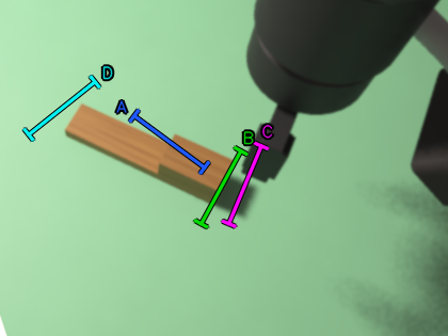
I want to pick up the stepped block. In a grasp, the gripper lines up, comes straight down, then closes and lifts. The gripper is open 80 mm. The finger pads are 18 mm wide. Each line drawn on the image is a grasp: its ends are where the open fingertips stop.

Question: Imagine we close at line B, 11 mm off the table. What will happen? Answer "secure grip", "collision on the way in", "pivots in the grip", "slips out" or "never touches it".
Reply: secure grip
